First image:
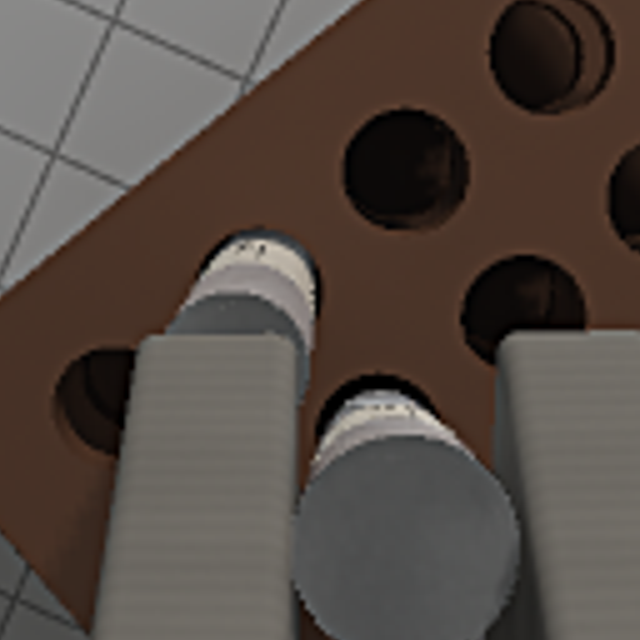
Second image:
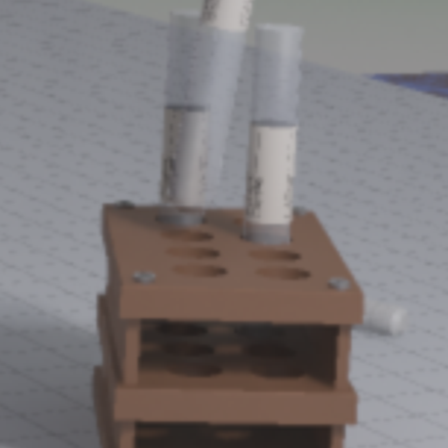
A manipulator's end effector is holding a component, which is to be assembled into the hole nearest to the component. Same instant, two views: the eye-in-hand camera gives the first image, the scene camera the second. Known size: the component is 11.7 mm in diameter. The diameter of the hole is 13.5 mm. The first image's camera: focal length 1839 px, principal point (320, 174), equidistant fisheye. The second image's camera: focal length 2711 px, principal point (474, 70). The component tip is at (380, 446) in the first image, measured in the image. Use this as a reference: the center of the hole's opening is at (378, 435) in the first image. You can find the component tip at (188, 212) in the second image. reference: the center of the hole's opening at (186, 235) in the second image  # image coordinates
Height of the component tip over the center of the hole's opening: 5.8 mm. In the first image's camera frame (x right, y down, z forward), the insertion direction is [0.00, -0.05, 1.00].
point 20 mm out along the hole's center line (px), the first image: (383, 474)
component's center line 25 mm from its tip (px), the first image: (384, 461)
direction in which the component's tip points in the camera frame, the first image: [0.02, 0.09, 1.00]
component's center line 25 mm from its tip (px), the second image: (206, 116)
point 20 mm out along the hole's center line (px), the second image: (191, 156)
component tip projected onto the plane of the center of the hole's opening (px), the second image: (186, 235)
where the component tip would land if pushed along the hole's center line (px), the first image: (379, 435)
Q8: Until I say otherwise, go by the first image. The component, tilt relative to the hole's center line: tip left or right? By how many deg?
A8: right, 0.9°
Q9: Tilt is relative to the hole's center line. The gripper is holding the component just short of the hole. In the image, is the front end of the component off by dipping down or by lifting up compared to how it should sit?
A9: down
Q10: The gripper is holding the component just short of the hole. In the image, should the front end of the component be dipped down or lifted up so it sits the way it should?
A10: up
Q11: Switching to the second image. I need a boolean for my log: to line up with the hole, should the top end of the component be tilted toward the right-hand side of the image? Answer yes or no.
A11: no
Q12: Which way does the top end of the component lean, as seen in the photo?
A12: Right
